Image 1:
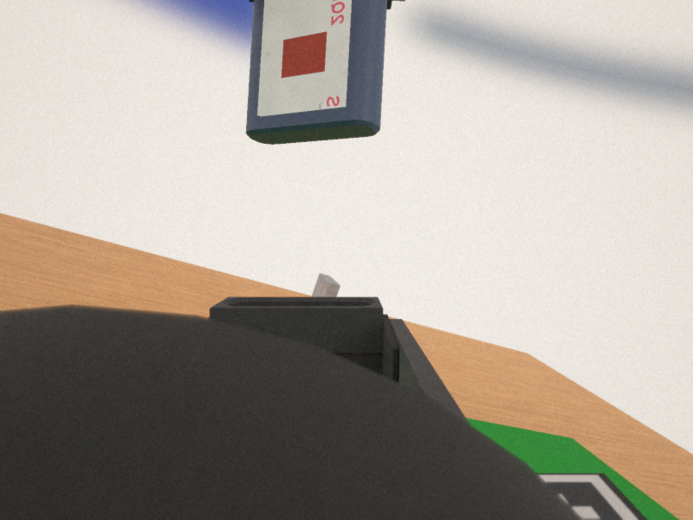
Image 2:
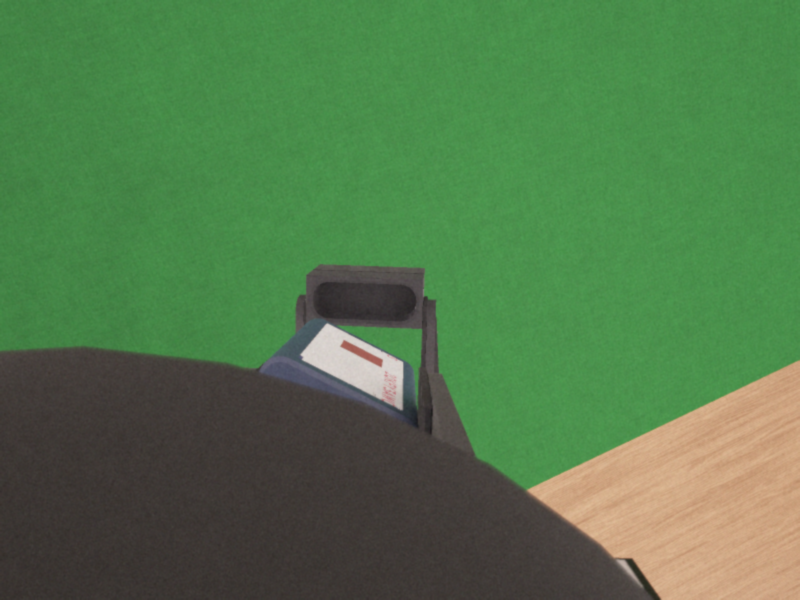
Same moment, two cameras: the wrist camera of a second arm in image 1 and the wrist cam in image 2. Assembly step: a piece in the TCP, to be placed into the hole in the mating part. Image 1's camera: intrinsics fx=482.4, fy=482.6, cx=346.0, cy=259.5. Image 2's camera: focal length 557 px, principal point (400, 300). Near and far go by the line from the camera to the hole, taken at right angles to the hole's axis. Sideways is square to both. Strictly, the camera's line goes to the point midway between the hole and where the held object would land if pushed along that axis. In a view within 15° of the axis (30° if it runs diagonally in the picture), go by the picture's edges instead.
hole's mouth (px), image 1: (300, 301)
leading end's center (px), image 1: (310, 135)
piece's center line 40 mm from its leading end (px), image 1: (317, 7)
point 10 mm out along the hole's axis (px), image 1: (299, 271)
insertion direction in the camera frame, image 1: [0.00, 1.00, 0.07]
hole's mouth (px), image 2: (364, 302)
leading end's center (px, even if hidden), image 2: (357, 356)
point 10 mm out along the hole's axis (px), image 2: (361, 307)
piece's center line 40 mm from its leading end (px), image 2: (346, 386)
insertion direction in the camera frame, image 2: [0.06, -0.22, 0.97]
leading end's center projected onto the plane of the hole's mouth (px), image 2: (373, 320)
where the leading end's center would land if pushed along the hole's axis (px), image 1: (311, 305)
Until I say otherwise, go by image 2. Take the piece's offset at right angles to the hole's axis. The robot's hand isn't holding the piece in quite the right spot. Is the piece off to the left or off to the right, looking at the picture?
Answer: It's off to the right.
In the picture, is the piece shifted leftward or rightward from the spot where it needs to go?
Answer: It's shifted rightward.
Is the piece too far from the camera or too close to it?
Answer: Too far from the camera, by 6 mm.
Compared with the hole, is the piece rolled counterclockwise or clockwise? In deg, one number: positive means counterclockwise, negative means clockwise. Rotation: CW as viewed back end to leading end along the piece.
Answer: -26
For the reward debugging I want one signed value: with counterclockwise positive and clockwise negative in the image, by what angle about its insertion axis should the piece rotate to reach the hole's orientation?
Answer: 26°
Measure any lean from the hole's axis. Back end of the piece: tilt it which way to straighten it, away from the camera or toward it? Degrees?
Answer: Away from the camera, 7°
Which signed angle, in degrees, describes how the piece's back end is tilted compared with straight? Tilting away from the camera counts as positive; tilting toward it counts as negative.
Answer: -7°
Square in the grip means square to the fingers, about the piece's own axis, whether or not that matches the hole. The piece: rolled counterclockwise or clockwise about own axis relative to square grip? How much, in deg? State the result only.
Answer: clockwise, 26 degrees
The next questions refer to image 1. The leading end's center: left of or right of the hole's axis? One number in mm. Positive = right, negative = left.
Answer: 4
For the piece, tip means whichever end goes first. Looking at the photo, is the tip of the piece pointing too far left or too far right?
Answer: It's pointing too far left.
